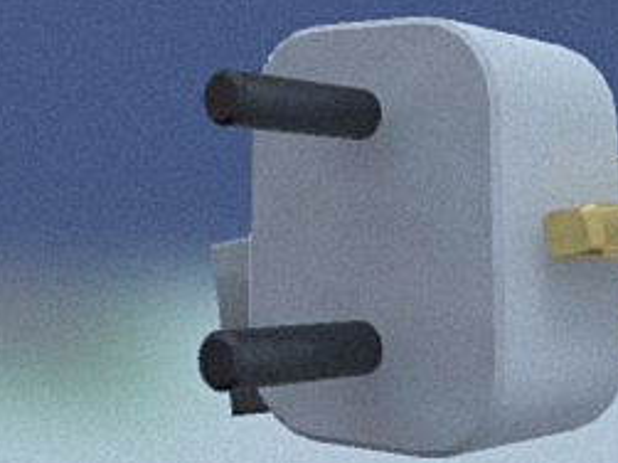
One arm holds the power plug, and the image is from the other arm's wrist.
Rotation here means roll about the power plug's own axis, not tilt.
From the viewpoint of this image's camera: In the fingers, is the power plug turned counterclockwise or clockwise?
clockwise
